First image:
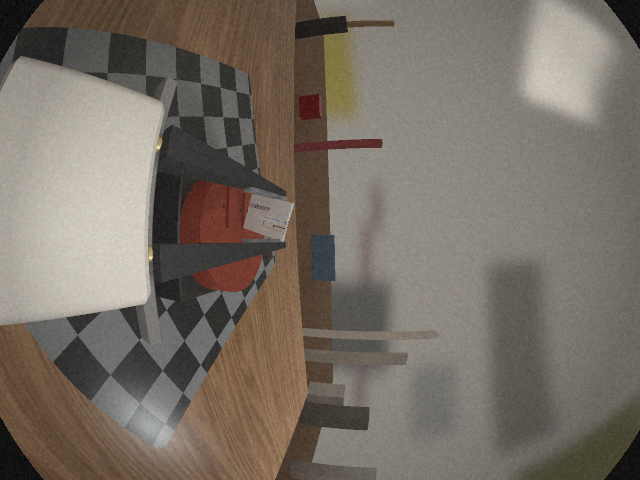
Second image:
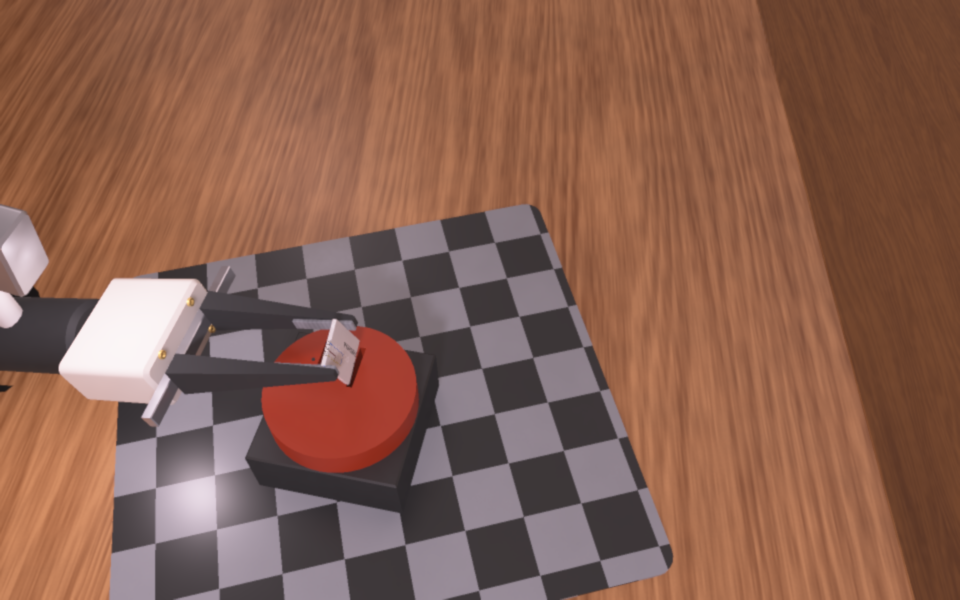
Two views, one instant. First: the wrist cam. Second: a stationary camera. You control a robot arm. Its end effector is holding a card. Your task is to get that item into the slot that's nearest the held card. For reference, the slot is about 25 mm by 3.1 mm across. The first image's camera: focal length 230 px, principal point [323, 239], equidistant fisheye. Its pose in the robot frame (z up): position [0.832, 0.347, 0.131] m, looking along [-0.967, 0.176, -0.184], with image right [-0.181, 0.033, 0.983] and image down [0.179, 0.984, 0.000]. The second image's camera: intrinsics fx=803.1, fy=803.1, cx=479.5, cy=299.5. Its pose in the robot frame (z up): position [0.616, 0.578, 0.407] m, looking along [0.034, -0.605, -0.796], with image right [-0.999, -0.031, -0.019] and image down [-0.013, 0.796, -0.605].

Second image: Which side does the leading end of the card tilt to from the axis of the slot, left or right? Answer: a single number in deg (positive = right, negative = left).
+15
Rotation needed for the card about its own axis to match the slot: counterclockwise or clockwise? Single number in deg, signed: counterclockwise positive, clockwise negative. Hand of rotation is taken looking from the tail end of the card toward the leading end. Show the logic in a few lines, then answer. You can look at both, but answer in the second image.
Across its leading end, its midline runs from [347, 384] to [357, 340]
Matched to the slot, that would run from [347, 384] to [357, 340]
So it's rolled about 0°
Final answer: 0
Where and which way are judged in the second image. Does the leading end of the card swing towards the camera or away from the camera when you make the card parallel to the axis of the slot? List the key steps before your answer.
Leading end at [352, 362]
30 mm back along its center line: [330, 343]
If it were straight, that would be at [343, 329]
The difference has a component of 8.5 px towards the camera
At about 1.64 px/mm, that's 8.5 / 1.64 = 5.2 mm
Its tail end leans asin(5.2 / 30) = 10° that way, so its leading end points away from the camera
Final answer: Towards
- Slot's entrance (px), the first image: [243, 210]
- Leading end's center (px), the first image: [248, 210]
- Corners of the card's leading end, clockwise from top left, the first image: [252, 192], [253, 193], [244, 228], [242, 227]
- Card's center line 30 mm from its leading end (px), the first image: [285, 221]
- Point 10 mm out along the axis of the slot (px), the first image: [256, 209]
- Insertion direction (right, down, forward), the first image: [-0.98, 0.00, 0.18]
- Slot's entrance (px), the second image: [356, 366]
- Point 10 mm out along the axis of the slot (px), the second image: [353, 356]
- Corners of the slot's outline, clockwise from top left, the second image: [360, 347], [366, 348], [351, 387], [346, 386]
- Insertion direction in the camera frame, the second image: [0.02, 0.61, 0.80]
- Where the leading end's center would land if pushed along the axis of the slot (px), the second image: [353, 367]
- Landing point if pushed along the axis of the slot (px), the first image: [242, 210]
